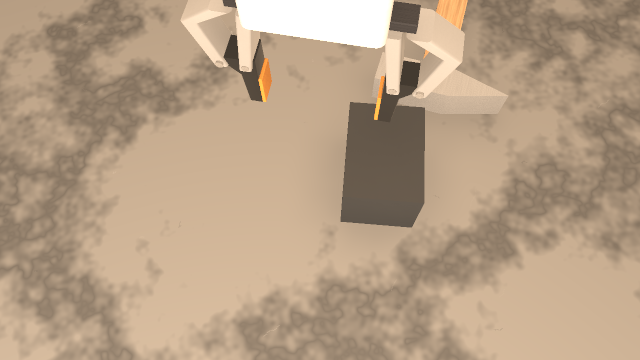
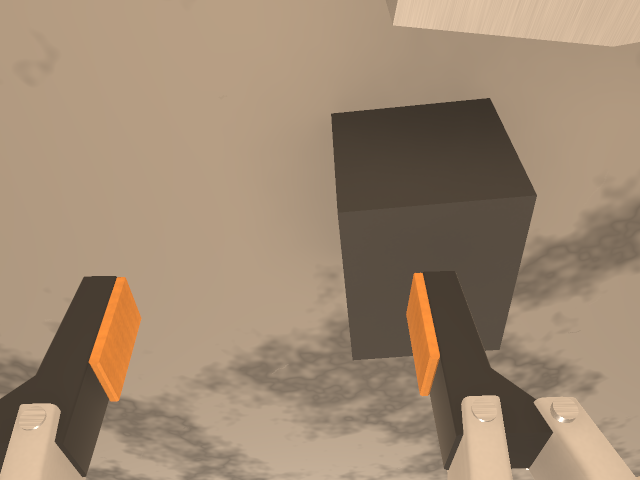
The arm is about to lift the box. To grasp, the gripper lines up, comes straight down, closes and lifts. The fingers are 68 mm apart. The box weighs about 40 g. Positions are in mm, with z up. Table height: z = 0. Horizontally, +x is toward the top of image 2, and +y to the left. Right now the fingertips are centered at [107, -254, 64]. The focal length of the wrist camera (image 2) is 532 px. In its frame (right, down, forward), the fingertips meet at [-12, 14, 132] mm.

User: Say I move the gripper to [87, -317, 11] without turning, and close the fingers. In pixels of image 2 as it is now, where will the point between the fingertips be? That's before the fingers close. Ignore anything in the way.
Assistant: [464, 211]

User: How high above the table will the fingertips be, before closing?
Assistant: 11 mm

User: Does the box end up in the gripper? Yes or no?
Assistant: No
